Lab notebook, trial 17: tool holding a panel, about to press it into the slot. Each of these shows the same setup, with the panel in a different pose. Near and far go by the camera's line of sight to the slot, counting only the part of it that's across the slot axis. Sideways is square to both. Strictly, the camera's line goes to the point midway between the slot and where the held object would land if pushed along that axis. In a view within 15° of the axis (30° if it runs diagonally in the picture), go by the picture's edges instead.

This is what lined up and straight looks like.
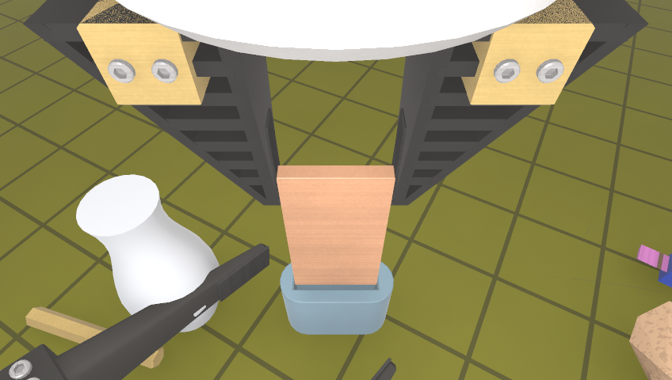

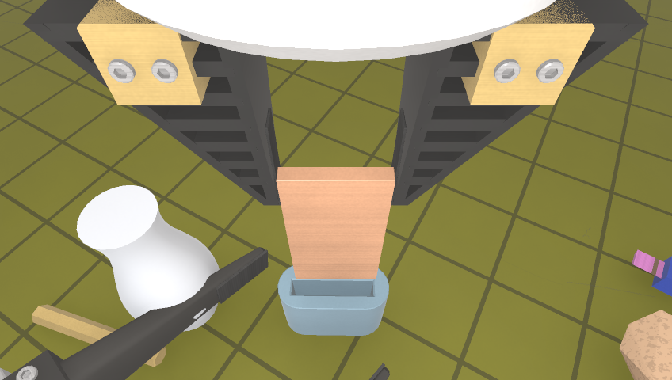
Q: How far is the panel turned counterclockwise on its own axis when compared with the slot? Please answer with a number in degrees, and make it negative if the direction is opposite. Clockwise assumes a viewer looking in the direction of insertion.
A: 1

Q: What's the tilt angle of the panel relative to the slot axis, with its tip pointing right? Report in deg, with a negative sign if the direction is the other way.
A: 0

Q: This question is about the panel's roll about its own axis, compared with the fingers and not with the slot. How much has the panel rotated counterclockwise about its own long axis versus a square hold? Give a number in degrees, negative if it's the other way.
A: 0

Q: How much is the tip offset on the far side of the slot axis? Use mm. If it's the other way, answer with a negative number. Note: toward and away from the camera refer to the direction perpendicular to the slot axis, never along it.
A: 3.7

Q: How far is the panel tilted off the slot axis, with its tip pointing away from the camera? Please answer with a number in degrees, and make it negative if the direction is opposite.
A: 0

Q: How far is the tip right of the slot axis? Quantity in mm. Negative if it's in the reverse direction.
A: 1.6

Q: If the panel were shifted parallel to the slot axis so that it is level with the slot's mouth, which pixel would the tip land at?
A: (335, 279)

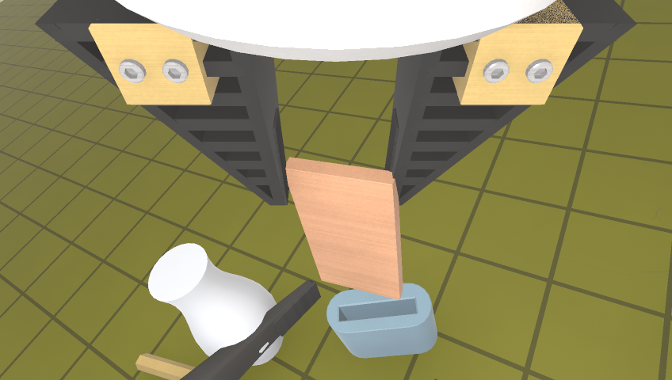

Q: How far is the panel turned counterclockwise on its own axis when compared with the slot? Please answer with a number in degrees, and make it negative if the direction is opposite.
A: -19

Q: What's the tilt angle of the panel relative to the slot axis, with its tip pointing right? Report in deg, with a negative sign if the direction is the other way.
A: -7

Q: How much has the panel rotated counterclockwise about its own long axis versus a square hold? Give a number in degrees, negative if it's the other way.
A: -20

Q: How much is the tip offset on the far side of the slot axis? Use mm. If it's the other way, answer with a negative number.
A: 2.0

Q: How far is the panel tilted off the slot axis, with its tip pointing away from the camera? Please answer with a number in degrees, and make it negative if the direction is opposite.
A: 0

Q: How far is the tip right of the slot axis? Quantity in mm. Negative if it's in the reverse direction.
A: -1.3

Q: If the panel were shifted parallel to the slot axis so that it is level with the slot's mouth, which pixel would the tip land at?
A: (372, 306)

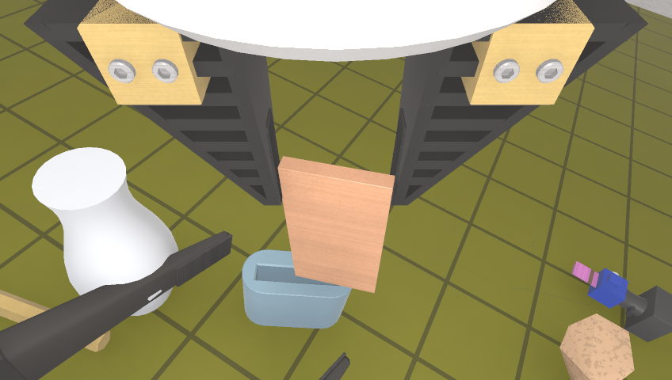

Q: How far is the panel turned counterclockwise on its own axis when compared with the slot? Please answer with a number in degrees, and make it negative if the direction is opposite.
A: -14

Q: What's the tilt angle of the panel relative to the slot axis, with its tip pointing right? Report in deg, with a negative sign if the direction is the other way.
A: 9

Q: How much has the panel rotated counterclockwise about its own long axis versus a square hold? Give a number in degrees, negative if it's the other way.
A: -14

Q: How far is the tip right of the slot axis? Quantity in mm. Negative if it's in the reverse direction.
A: 16.4

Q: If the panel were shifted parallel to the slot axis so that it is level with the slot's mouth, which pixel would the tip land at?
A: (334, 283)

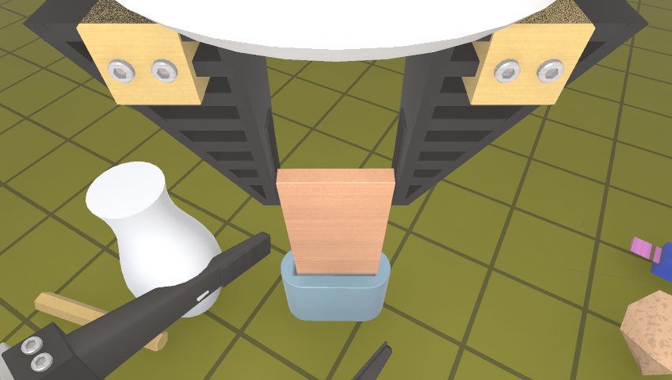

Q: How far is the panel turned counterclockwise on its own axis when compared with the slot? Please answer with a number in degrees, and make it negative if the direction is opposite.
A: 0

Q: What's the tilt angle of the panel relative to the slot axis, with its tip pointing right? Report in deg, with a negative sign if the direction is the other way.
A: 1

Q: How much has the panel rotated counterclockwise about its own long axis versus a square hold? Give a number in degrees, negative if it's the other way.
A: 0

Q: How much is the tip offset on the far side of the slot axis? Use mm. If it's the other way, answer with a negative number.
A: -2.0

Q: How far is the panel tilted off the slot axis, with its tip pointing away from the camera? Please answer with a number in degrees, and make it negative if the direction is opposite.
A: 6

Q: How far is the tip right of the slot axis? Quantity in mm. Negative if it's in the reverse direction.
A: 1.1

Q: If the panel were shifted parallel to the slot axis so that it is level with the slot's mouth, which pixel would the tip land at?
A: (337, 271)
